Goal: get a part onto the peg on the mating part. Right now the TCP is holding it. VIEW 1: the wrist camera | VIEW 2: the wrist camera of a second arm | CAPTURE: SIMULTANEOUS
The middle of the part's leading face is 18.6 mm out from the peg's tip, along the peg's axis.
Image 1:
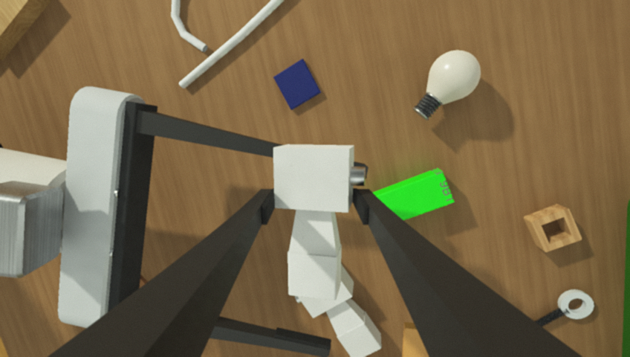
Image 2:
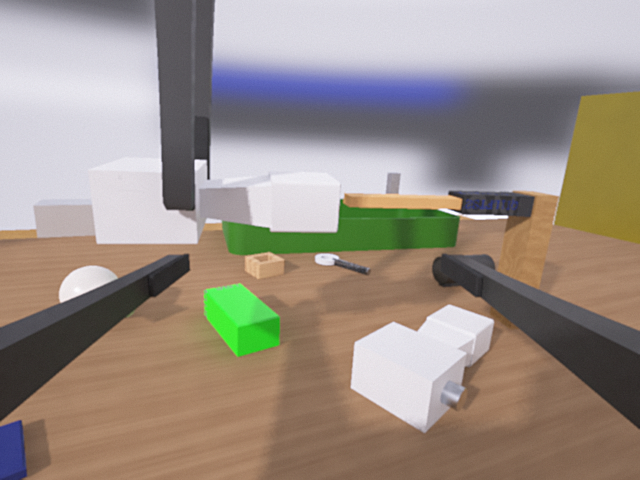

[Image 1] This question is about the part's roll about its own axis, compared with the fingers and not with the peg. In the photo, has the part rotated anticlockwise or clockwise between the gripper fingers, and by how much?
It has rotated 13° clockwise between the fingers.

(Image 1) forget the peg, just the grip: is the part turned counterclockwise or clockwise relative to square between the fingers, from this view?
clockwise

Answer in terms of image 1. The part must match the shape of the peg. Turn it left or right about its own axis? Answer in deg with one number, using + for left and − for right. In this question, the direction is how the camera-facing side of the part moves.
-3

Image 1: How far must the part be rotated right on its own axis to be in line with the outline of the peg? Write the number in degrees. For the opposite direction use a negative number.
3
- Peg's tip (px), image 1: (416, 326)
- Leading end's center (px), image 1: (315, 289)
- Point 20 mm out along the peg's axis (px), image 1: (419, 288)
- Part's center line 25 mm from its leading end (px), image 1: (315, 239)
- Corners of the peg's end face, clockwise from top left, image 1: (404, 321), (428, 324), (430, 330), (405, 328)
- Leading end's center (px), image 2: (331, 201)
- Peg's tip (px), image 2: (346, 199)
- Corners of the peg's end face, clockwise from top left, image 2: (344, 192), (350, 196), (349, 207), (343, 202)
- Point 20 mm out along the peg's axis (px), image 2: (305, 198)
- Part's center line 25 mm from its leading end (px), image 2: (256, 199)
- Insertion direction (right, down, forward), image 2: [0.98, 0.00, 0.18]
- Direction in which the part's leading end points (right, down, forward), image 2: [0.98, 0.00, 0.18]
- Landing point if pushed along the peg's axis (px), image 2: (383, 202)
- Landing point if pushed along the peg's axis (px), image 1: (315, 324)
